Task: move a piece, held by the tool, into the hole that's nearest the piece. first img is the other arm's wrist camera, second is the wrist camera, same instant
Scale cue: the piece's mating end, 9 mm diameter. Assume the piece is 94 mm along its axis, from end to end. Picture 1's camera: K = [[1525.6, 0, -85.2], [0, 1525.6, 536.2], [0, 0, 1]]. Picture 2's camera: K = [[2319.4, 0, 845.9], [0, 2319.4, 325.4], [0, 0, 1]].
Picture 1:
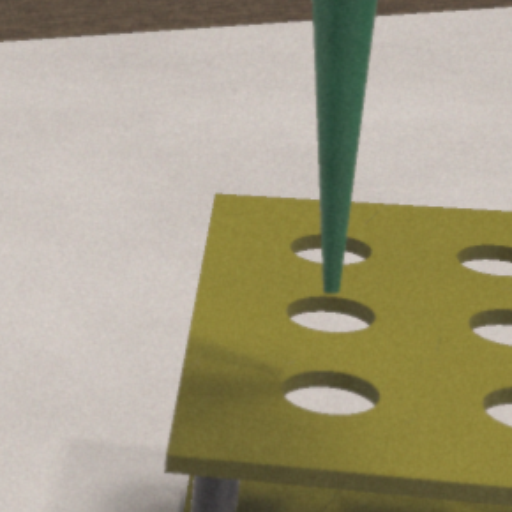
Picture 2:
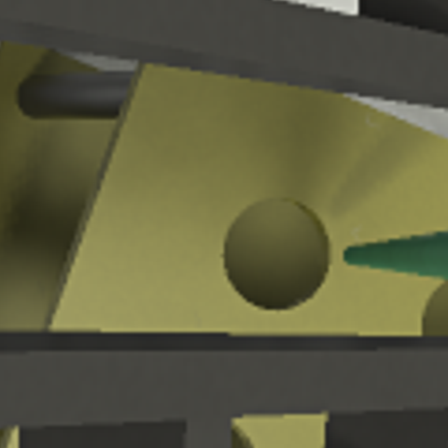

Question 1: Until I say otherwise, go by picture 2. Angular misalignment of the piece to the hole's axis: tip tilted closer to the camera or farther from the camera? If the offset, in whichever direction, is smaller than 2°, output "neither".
Closer

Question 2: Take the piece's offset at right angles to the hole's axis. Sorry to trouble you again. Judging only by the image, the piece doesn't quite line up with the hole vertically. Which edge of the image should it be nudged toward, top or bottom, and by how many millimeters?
Bottom, 1 mm

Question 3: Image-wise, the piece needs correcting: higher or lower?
Lower

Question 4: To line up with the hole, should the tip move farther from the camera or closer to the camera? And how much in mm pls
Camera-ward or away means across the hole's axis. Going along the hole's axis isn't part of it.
Closer, 3 mm

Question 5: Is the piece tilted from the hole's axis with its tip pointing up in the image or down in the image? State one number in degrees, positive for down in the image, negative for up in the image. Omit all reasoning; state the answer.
+3.5

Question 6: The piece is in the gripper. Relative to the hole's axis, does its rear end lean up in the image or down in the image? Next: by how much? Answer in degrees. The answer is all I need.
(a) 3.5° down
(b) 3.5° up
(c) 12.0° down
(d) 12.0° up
b
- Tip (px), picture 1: (331, 291)
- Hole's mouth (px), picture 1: (330, 391)
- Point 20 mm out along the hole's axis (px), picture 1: (354, 224)
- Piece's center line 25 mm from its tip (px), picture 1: (341, 61)
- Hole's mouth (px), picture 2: (277, 254)
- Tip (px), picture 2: (351, 255)
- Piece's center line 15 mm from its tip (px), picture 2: (437, 255)
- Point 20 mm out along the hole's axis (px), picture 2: (364, 265)
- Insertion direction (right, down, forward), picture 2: [-0.59, -0.07, 0.80]
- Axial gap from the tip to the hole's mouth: 11 mm
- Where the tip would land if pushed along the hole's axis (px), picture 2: (303, 249)
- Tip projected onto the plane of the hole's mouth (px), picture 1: (319, 381)

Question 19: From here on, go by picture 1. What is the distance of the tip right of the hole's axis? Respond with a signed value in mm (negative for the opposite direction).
-1
